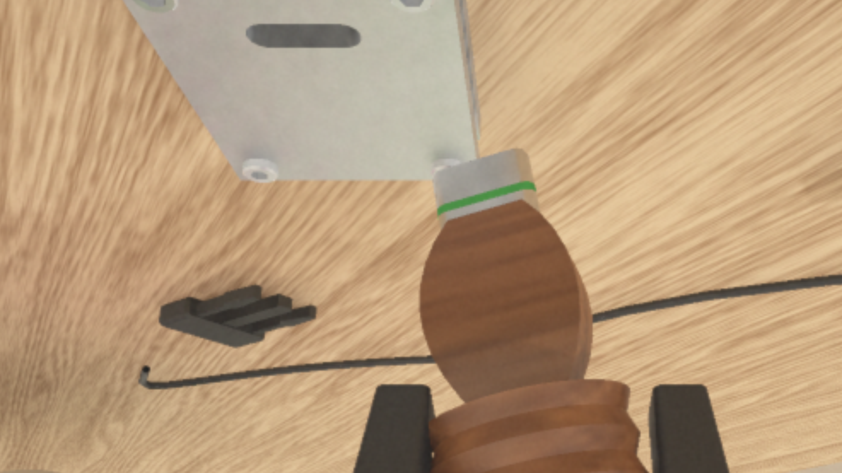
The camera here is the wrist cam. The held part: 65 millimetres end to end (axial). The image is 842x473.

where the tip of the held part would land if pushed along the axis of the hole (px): (482, 59)

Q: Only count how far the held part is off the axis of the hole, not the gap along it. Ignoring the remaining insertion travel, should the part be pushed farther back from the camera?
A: No.

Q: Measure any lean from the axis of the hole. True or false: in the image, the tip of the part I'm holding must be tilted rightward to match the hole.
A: True
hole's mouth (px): (303, 36)
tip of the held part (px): (479, 164)

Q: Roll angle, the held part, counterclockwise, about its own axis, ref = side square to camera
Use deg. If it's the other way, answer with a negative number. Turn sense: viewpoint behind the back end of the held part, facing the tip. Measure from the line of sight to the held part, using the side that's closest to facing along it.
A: 11

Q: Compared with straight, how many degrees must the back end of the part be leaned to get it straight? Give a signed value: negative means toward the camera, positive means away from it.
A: +4°
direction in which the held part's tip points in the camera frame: [-0.19, -0.92, 0.34]
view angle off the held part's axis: 59°
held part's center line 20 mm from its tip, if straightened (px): (476, 291)

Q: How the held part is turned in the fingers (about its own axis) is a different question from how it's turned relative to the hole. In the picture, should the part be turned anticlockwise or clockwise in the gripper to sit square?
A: clockwise

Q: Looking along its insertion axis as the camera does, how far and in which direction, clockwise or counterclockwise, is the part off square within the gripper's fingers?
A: It's 13° counterclockwise off square in the fingers.

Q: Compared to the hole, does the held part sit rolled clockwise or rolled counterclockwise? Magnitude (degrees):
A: 13° counterclockwise

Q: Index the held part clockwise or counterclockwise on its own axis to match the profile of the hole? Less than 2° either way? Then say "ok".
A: clockwise
